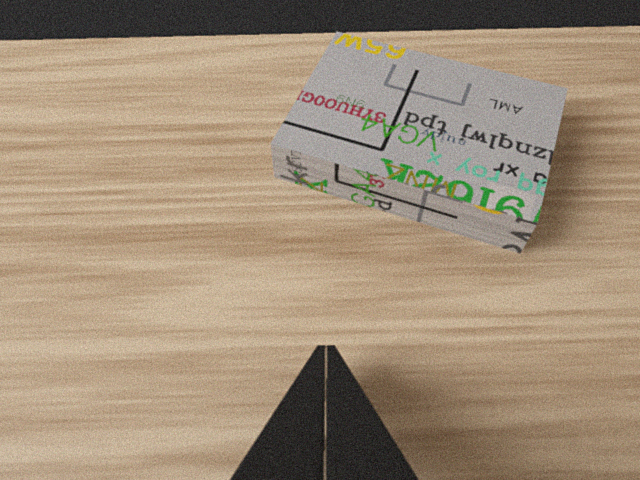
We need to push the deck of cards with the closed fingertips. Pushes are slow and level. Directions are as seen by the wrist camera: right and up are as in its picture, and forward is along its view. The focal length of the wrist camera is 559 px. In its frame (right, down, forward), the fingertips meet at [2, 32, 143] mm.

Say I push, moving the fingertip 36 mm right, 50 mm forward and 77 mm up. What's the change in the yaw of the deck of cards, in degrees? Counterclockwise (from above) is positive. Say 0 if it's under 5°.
0
